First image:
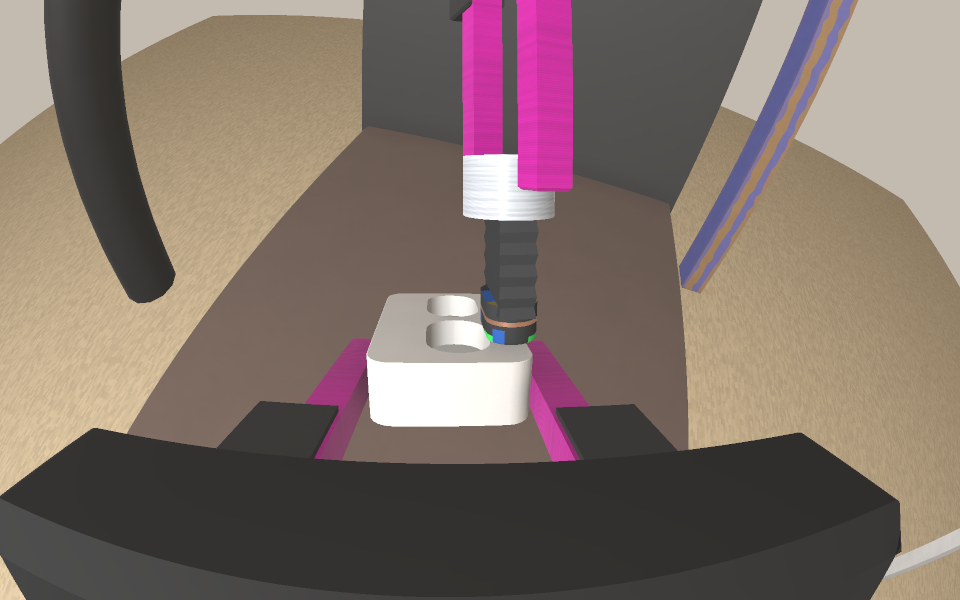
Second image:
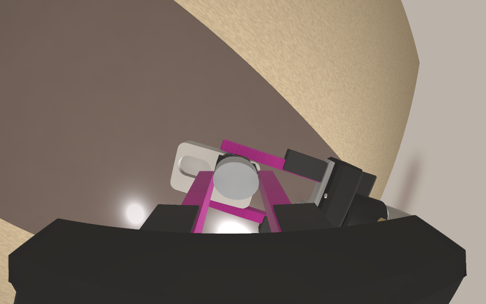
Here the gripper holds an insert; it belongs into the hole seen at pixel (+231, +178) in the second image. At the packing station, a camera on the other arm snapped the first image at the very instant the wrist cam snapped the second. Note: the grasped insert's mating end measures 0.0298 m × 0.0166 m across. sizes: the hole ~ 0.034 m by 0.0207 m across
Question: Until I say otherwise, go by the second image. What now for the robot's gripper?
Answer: Swing the insert's tail end 3° toward the top of the picture, pivoting on its tip. Move the insert 5 mm left and 16 mm toward the bottom of the picture. Then push it straight in.

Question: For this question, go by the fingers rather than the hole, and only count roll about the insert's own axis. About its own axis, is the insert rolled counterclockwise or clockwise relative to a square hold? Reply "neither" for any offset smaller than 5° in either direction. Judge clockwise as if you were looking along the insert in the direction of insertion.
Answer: clockwise

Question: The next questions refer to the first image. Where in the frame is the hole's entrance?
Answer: [456, 334]

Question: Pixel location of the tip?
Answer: [507, 329]

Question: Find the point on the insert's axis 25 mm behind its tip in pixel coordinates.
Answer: [508, 256]

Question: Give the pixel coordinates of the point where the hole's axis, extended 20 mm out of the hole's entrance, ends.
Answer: [458, 276]

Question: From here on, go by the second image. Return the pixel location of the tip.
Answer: [235, 162]

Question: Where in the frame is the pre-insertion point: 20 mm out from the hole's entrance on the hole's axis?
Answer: [230, 184]

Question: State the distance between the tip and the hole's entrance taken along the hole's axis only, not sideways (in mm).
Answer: 2 mm

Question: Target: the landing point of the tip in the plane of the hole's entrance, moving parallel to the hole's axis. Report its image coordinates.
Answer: [235, 162]

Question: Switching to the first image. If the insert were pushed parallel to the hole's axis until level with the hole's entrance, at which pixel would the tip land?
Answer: [506, 334]

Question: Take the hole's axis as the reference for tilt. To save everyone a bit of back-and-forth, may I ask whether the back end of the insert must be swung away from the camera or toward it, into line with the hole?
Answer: Away

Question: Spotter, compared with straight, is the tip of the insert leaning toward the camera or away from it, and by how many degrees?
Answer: Away from the camera, 2°
